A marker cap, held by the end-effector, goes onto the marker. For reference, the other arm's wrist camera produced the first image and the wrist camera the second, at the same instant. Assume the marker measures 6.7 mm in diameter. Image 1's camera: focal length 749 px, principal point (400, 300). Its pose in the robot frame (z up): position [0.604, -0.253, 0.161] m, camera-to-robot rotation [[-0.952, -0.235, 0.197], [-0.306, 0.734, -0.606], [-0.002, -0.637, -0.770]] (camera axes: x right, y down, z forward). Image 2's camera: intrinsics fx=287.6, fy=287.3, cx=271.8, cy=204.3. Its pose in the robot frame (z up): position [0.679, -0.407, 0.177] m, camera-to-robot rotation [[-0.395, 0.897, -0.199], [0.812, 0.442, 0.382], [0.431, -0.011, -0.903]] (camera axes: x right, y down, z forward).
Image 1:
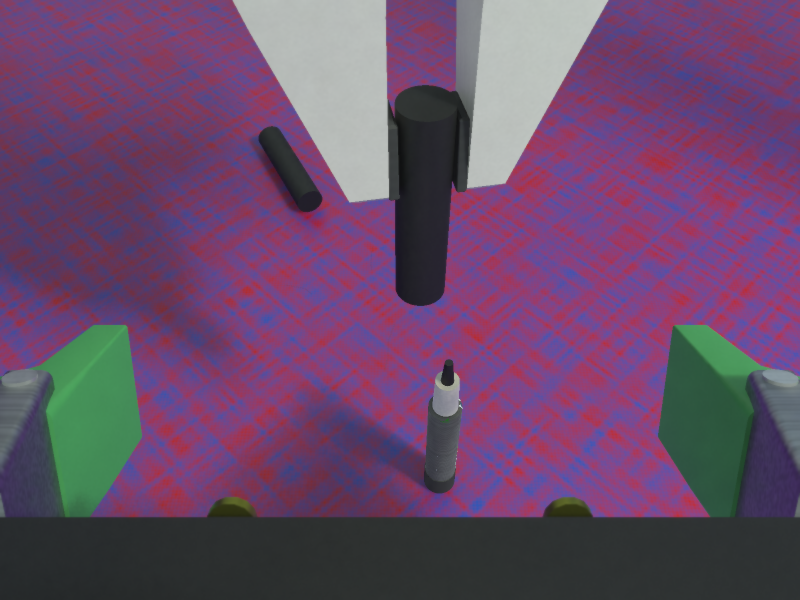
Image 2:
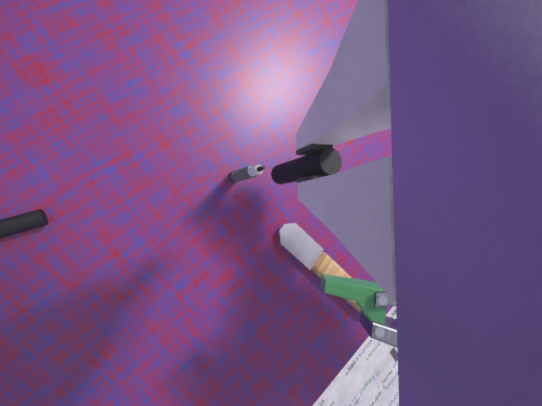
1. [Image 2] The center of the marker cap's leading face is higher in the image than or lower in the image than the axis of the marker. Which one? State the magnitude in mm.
lower, 6.2 mm

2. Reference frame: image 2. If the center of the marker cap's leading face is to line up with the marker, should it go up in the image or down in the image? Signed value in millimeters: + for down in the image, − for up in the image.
-6.2

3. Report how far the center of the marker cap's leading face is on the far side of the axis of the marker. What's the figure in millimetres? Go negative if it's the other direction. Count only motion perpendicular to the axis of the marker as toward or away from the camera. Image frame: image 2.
-4.1

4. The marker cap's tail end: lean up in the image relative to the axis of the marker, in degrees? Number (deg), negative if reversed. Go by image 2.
+1

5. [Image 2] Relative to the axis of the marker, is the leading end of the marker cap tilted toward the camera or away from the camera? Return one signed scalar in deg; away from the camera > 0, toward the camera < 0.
+1

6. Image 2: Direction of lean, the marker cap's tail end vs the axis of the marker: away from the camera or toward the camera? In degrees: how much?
toward, 1 deg
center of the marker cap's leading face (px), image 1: (420, 288)
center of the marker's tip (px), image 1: (448, 362)
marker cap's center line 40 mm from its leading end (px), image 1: (425, 133)
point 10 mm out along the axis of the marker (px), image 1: (451, 337)
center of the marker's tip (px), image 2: (263, 167)
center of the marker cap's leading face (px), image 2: (279, 174)
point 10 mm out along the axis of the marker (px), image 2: (270, 165)
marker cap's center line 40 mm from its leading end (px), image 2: (322, 163)
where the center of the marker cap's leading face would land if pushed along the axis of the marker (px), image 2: (260, 179)
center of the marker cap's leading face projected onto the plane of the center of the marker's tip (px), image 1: (418, 358)
